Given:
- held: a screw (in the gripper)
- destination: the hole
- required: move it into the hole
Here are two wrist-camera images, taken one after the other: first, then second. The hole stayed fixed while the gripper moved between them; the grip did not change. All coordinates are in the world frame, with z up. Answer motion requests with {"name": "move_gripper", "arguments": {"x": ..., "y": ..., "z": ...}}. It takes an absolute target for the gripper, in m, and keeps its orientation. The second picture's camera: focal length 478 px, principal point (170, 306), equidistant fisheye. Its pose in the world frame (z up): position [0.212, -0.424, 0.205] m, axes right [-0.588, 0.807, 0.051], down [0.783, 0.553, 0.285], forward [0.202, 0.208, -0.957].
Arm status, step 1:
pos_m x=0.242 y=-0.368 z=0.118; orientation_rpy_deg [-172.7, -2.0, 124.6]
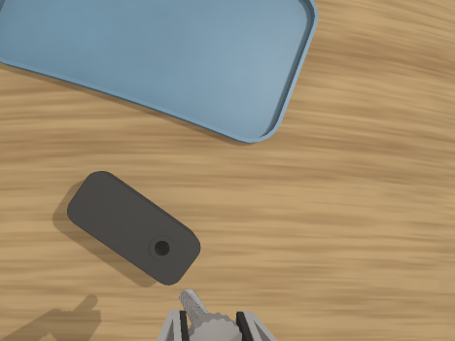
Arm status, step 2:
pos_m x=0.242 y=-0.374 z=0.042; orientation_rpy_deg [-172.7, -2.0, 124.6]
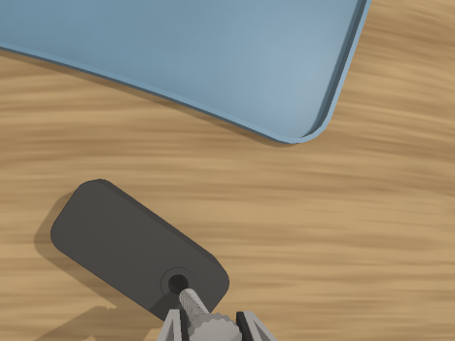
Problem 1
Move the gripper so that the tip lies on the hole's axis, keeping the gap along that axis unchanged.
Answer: {"name": "move_gripper", "arguments": {"x": 0.242, "y": -0.379, "z": 0.042}}

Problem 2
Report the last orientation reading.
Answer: [-172.7, -2.0, 124.6]

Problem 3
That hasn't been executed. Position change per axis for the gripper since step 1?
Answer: x=0.000 y=-0.006 z=-0.076

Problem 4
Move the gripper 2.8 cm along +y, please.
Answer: {"name": "move_gripper", "arguments": {"x": 0.242, "y": -0.346, "z": 0.042}}
